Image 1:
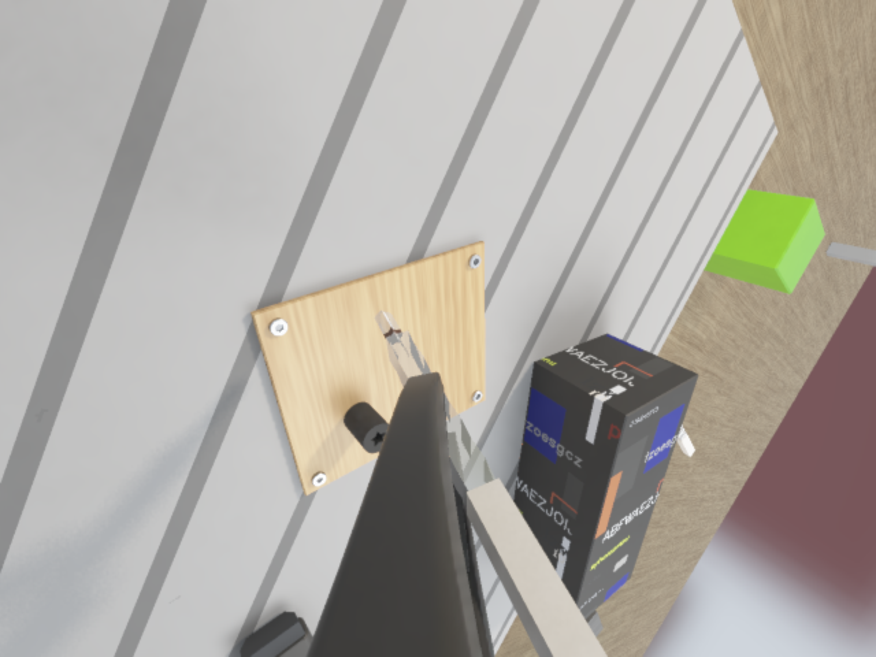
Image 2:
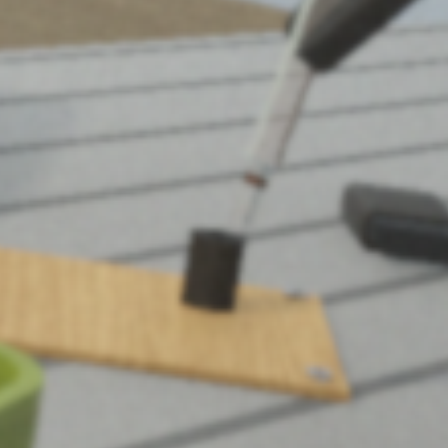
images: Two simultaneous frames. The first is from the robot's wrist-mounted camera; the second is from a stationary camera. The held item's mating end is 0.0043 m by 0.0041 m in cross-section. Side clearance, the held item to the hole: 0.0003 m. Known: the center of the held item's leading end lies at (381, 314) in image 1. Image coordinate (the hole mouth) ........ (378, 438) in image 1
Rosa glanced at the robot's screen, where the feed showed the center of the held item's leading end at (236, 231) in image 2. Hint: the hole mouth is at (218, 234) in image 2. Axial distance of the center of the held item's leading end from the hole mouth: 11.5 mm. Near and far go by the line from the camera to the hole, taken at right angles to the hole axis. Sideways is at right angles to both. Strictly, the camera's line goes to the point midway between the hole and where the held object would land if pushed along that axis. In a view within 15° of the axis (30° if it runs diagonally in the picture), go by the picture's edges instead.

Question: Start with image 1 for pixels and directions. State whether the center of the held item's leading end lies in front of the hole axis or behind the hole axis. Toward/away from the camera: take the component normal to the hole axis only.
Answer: in front

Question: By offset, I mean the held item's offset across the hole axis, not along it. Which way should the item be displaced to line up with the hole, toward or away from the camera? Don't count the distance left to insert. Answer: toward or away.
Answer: away

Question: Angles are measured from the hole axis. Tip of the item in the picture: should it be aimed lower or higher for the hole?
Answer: lower

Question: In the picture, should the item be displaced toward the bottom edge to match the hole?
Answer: Yes

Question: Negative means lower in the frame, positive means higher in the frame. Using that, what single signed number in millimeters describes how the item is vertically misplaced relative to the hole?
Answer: +25.2 mm

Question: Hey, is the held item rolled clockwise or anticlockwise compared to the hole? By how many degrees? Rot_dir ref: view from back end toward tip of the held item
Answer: Hard to tell from this view: somewhere between 9° clockwise and 25° anticlockwise. I'd look again from closer, or from another side.
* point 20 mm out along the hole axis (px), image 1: (412, 477)
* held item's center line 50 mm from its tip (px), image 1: (472, 478)
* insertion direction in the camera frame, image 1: [-0.58, -0.37, 0.72]
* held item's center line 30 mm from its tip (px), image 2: (297, 70)
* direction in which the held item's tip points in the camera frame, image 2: [-0.36, 0.93, -0.07]
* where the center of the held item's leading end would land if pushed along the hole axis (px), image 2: (225, 295)
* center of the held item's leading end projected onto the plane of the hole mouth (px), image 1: (359, 298)
